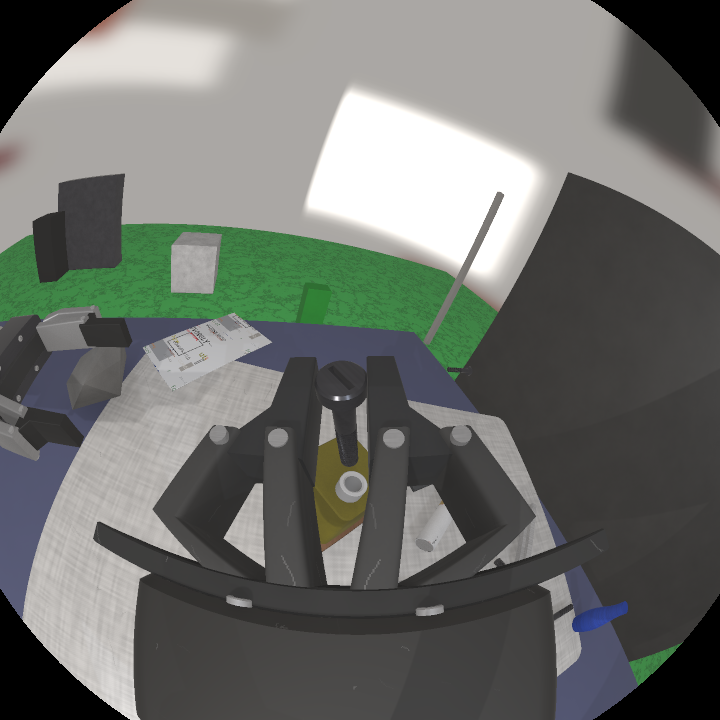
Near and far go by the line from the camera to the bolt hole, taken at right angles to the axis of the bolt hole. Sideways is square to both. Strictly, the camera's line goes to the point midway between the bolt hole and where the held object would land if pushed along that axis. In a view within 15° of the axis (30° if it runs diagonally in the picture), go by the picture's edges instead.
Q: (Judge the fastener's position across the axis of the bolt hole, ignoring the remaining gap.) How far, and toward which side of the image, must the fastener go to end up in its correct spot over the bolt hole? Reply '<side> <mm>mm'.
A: right 8.1mm

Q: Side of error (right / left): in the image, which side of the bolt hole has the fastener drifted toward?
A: Left

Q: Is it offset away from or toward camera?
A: Toward

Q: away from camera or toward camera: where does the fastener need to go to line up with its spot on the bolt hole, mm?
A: away from camera, 5.9 mm

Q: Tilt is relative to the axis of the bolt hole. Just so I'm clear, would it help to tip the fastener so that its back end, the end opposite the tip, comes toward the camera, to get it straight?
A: No

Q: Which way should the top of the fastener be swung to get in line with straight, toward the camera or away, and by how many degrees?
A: Away from the camera, 15°

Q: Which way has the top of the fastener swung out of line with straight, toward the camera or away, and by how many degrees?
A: Toward the camera, 15°

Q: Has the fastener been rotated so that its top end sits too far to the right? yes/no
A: no

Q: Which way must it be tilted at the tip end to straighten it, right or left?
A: left

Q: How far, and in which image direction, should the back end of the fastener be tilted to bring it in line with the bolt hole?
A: 14° to the right
